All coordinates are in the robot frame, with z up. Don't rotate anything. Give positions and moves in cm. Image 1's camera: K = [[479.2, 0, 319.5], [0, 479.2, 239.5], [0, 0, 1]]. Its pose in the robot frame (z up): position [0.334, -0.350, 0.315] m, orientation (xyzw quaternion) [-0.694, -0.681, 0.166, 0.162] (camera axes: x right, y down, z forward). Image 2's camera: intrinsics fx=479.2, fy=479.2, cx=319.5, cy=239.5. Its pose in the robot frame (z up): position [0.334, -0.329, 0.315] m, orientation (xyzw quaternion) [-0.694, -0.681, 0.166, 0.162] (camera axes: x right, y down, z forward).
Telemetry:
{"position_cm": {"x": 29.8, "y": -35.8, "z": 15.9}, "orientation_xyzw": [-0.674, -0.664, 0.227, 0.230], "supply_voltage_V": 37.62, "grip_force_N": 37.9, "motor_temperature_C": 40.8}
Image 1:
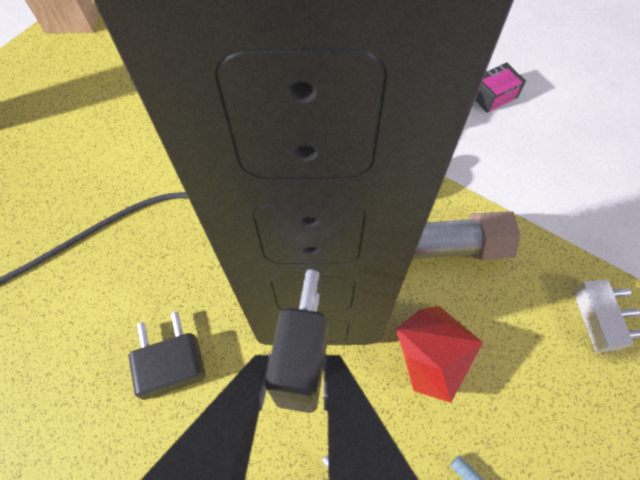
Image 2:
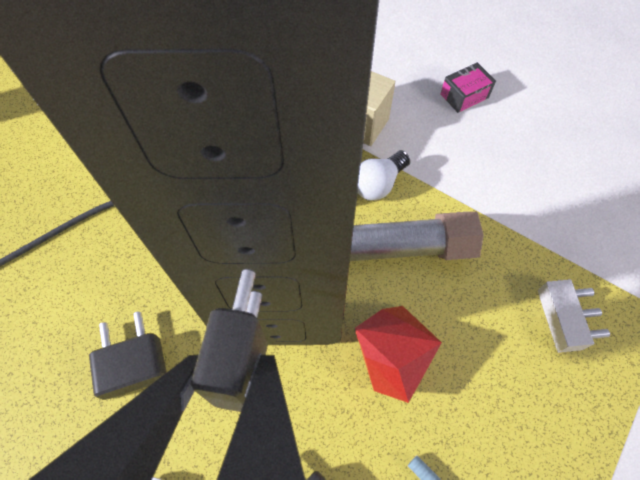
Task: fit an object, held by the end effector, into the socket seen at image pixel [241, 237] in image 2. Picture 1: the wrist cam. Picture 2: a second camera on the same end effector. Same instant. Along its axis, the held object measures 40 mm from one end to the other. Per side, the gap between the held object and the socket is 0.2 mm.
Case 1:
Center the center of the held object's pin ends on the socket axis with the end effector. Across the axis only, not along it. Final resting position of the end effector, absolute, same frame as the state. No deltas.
{"x": 29.8, "y": -35.8, "z": 18.4}
